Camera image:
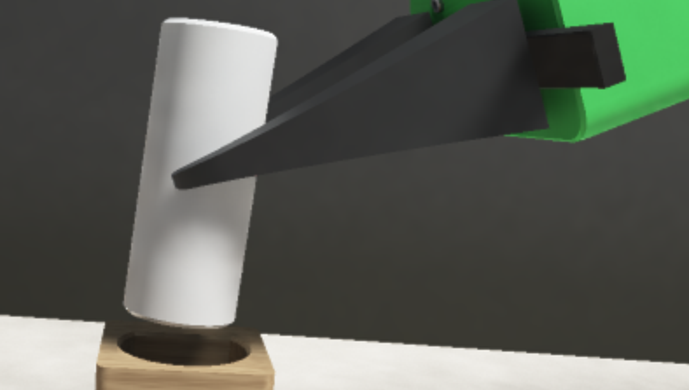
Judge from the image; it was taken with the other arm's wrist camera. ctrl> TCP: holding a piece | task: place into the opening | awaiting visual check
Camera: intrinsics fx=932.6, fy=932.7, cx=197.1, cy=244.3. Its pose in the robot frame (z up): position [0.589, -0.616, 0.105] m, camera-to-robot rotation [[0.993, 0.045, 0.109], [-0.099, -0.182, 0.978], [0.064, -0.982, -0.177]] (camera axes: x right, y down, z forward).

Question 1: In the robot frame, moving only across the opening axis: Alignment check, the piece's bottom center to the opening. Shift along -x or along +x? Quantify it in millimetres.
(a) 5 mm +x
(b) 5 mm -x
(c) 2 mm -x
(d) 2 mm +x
d
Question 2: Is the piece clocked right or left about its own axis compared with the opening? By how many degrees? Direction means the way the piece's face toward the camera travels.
Right, 8°
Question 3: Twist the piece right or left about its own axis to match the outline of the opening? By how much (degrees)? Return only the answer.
Left, 8°
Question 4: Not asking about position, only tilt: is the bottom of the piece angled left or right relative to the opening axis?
Left
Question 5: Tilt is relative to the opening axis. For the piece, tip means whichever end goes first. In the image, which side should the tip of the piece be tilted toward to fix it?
Right
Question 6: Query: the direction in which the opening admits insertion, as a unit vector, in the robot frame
[0.00, 0.00, -1.00]
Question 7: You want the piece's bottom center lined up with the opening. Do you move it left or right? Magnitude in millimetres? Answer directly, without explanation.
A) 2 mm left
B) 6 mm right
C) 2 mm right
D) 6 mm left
C
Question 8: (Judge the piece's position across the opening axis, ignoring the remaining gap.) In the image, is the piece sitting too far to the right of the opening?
No
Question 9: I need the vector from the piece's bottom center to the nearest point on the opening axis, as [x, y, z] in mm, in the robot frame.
[2.0, 0.0, 0.0]
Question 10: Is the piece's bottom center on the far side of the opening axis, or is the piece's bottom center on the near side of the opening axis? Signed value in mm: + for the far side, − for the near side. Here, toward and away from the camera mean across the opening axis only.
0
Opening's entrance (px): (184, 345)
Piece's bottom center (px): (178, 315)
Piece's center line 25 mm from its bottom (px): (191, 222)
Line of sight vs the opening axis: 74°
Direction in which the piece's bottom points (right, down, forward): [-0.14, 0.98, 0.14]
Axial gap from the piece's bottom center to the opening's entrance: 8 mm
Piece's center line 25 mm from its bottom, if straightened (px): (184, 222)
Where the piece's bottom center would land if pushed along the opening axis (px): (176, 345)
